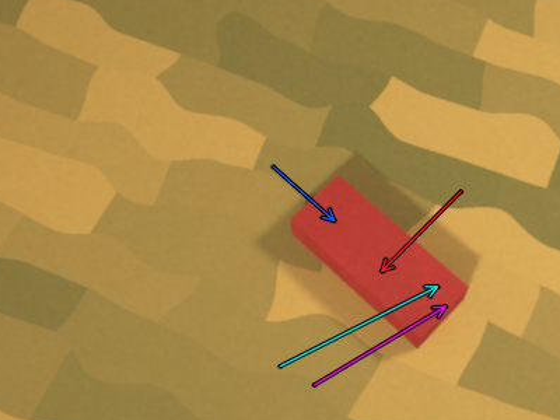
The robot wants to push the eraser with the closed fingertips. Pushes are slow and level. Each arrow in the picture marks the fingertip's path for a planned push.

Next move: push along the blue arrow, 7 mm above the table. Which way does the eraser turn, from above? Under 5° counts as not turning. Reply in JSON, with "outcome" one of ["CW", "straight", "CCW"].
{"outcome": "straight"}
